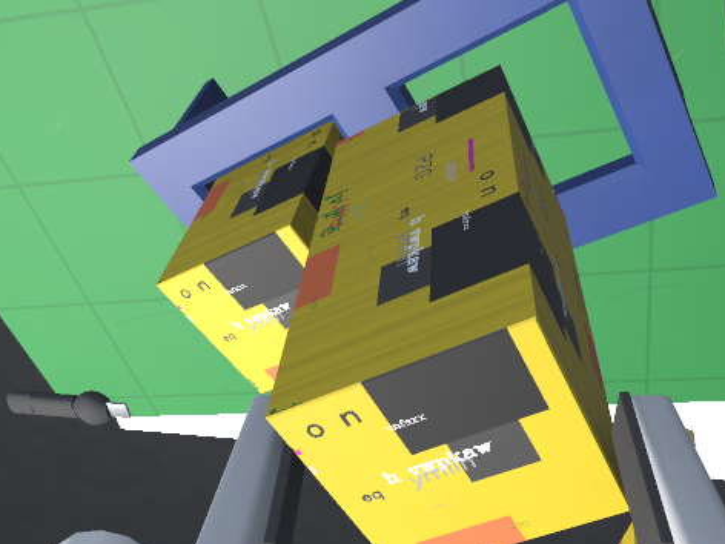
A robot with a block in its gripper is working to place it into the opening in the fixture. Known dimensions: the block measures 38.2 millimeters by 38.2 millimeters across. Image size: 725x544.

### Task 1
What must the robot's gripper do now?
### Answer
Swing the block's back end 5 deg to the left and 6 deg away from the viewer, pivoting on its tip. Twist it 3 deg anticlockwise, as seen from its back end. Shift the block 12.7 mm to the right and 6.6 mm toward the viewer. Then push it straight in.
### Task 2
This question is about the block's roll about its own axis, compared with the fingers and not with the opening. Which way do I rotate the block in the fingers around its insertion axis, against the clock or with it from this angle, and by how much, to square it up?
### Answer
With the clock, 26°
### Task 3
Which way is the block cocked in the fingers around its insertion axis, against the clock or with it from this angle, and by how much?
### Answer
Against the clock, 26°
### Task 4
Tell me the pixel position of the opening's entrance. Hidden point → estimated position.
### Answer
(518, 130)
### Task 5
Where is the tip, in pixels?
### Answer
(454, 180)
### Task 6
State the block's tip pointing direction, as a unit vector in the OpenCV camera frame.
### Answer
[0.02, -0.64, 0.77]
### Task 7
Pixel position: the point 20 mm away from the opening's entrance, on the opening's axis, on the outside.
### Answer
(514, 177)
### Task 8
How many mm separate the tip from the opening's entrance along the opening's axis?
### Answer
13.7 mm
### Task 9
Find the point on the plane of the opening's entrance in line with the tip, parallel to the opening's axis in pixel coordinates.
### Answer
(460, 149)
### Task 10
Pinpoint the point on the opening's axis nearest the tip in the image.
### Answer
(515, 161)
